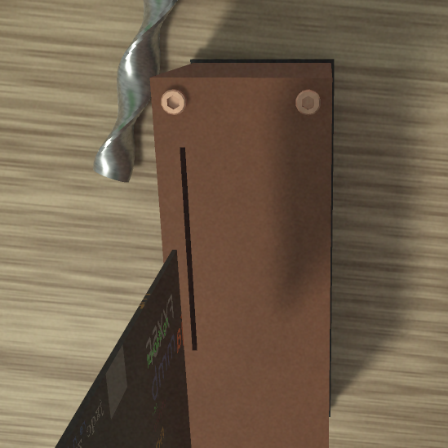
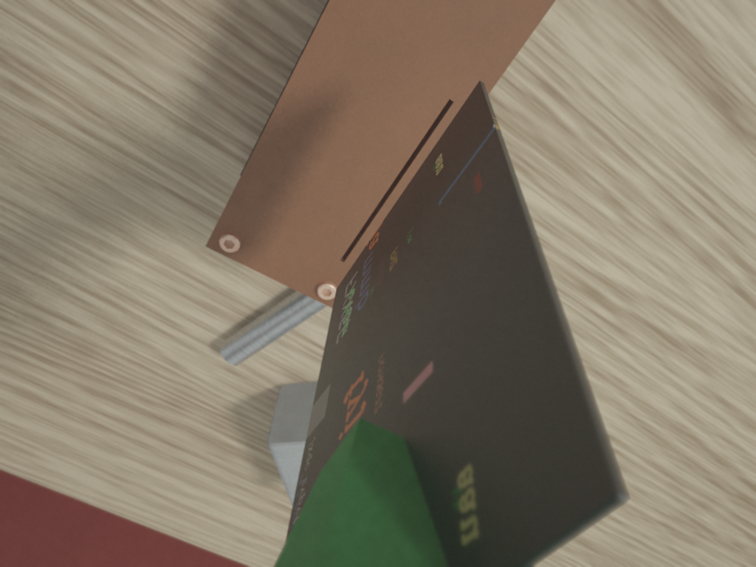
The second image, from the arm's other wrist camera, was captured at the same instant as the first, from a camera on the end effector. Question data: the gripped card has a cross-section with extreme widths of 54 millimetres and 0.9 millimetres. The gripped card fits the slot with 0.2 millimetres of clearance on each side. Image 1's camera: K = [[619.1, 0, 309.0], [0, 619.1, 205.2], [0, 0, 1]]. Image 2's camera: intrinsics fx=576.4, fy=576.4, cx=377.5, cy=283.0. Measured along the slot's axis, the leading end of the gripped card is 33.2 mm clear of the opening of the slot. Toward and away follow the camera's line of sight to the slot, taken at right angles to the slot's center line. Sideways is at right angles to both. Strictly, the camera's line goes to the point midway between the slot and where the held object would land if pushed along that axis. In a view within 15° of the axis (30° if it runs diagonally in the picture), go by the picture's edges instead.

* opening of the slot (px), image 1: [188, 254]
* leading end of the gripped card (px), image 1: [183, 372]
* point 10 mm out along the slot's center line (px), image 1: [179, 269]
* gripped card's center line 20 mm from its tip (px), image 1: [161, 435]
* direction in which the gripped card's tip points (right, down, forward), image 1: [0.00, -0.29, 0.96]
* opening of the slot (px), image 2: [391, 188]
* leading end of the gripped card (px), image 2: [401, 197]
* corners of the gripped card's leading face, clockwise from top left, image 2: [475, 86], [479, 89], [342, 285], [339, 284]
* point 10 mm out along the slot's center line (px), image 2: [391, 205]
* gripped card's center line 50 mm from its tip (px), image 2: [393, 364]
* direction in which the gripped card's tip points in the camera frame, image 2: [0.06, -0.56, 0.83]
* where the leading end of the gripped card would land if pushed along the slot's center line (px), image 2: [401, 137]
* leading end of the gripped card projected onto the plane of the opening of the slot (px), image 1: [212, 301]
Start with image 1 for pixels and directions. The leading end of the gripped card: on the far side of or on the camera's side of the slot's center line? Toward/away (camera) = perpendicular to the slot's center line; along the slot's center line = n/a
far side
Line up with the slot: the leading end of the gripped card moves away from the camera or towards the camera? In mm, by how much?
towards, 9 mm
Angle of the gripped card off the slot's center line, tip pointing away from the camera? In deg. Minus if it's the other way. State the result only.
0.8
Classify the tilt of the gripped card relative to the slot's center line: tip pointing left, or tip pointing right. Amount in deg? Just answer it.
left, 1.4°
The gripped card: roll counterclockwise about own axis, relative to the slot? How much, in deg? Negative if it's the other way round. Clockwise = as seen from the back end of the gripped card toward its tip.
0.4
